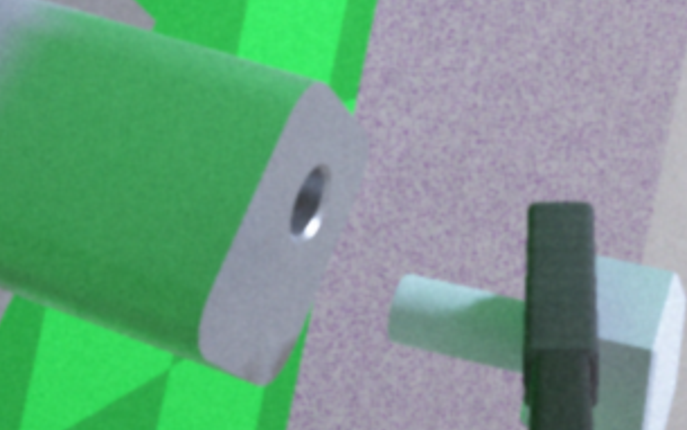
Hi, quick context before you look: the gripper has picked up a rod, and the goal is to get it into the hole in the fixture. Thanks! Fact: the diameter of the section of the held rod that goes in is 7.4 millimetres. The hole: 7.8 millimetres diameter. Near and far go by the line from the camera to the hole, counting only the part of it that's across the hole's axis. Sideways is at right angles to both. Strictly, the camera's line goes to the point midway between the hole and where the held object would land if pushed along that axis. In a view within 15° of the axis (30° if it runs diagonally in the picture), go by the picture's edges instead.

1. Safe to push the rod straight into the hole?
Not yet. Tilt the rod's tail end 5 deg down in the image, pivoting on its leading end. Move the rod 7.5 mm up in the image and 8.5 mm toward the camera. Then push it straight in.
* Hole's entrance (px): [311, 203]
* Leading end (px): [400, 307]
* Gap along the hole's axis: 11.2 mm
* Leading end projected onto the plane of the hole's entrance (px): [314, 278]
